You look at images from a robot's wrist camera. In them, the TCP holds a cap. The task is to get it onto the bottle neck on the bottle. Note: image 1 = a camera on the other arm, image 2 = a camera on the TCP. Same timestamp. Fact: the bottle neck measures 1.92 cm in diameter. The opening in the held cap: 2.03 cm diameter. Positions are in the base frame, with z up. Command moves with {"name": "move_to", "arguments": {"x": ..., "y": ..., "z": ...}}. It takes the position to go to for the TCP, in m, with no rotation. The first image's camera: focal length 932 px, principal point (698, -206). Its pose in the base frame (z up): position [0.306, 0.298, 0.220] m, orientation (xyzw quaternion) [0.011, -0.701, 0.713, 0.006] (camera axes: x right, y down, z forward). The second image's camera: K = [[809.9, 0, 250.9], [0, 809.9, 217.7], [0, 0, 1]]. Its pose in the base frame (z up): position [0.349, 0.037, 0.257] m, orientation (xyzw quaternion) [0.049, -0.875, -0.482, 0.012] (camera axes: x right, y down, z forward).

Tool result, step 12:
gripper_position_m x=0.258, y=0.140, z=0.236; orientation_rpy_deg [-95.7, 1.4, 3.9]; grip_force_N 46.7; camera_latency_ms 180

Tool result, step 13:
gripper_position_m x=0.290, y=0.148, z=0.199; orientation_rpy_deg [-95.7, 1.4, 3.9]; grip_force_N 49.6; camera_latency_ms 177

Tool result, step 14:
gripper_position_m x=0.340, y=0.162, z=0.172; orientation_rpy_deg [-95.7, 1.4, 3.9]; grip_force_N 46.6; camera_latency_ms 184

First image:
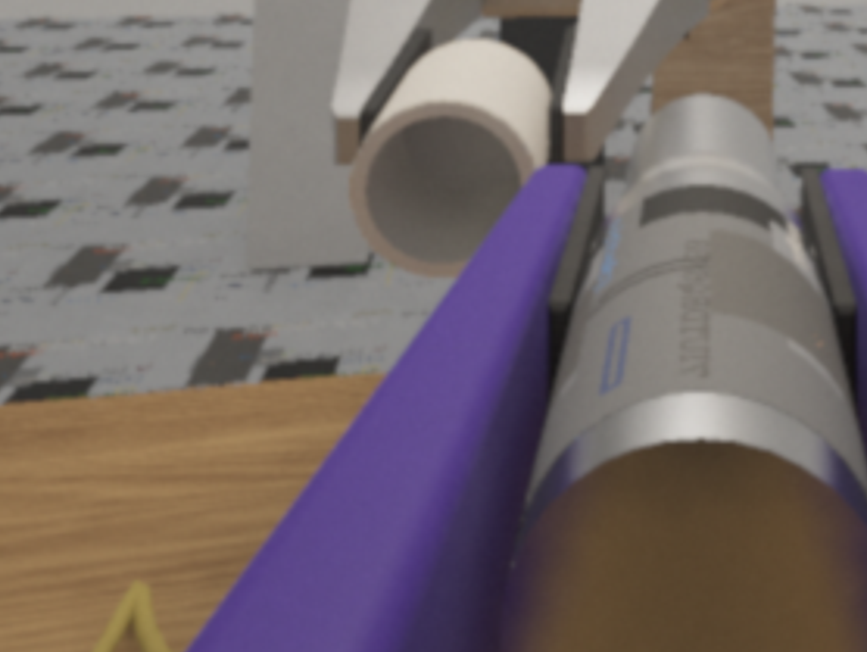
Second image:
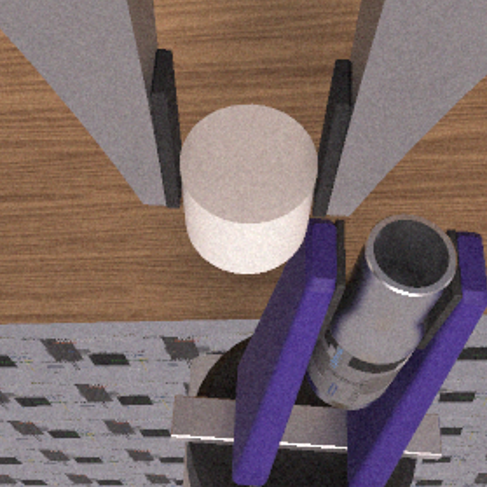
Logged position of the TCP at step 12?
x=0.258, y=0.140, z=0.236

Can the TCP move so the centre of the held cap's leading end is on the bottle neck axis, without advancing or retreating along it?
{"name": "move_to", "arguments": {"x": 0.306, "y": 0.162, "z": 0.176}}
